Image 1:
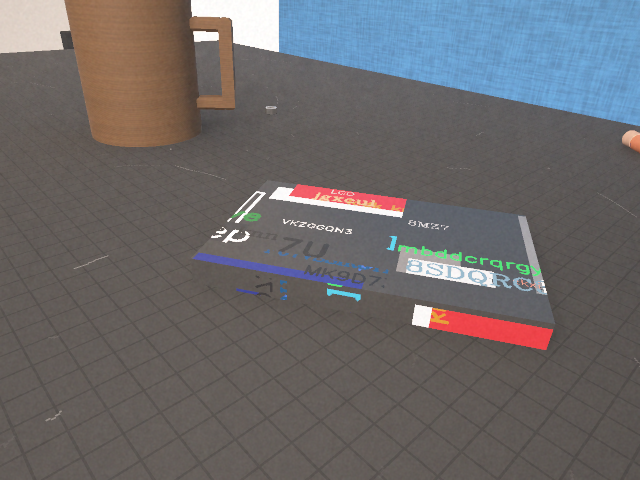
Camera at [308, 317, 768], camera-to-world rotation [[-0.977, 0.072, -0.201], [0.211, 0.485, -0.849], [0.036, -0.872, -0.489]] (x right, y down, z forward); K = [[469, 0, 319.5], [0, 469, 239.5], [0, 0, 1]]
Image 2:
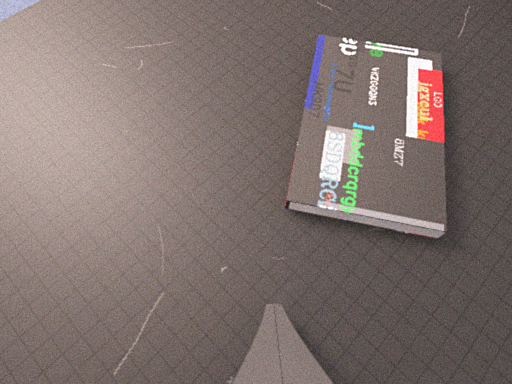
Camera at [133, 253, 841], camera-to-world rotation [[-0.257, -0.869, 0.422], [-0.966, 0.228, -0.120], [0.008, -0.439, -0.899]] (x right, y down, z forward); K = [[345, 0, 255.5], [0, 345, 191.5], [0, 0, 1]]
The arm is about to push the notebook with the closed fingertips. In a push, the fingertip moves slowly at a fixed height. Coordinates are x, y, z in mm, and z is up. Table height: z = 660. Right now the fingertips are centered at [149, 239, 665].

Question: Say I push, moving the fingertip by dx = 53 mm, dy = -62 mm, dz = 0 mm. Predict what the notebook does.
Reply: It slides along with almost no turn.
